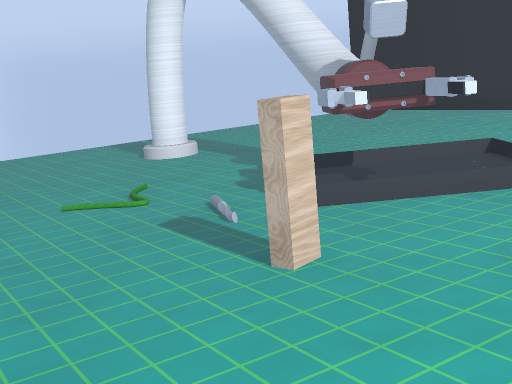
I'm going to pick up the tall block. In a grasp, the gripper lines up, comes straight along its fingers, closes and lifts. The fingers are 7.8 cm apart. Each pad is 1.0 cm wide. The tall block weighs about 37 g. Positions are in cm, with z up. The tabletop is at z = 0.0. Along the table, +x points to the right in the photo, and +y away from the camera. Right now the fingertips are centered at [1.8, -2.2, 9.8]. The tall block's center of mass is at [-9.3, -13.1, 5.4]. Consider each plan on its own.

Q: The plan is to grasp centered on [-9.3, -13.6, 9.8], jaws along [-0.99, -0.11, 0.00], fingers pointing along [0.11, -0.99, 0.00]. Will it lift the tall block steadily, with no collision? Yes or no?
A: Yes

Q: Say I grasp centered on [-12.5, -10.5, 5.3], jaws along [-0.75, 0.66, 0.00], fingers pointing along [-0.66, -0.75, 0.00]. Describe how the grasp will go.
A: A finger hits the tall block on the way in.
